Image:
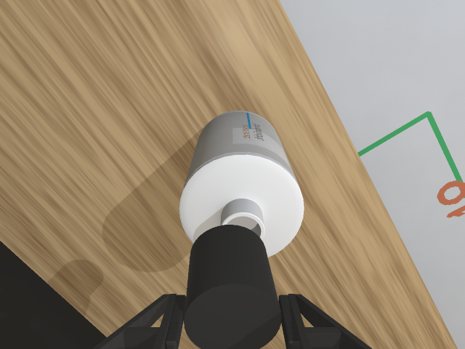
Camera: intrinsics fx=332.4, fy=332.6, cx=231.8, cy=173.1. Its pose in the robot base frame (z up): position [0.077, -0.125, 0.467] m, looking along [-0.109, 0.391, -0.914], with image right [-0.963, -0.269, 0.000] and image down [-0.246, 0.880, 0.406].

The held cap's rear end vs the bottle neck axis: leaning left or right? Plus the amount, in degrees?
Right, 3 deg
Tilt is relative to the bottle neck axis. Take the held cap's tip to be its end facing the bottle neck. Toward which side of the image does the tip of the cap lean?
Left
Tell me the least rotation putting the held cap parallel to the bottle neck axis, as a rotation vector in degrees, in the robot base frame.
[-1, 3, 0]
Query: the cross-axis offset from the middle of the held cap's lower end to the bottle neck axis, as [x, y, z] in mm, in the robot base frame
[-7.3, 6.5, 0.0]
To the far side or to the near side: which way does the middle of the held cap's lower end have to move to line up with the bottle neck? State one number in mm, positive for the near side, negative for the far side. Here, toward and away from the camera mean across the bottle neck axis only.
-8
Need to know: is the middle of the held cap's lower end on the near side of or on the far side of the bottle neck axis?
Near side
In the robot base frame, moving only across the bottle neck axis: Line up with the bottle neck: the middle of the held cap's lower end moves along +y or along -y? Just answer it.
+y
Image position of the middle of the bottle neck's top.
(242, 232)
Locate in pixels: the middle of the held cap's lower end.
(228, 256)
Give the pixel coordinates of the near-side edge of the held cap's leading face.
(227, 224)
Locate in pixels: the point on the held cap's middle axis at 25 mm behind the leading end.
(233, 321)
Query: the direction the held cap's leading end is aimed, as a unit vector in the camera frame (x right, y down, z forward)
[-0.06, -0.40, 0.91]
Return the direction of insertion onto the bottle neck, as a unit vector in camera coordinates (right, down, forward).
[0.00, -0.41, 0.91]
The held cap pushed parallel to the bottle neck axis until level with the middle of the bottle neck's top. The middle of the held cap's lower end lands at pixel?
(229, 214)
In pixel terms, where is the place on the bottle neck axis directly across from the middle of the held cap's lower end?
(244, 277)
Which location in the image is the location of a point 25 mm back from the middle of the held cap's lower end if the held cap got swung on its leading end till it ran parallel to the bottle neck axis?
(227, 322)
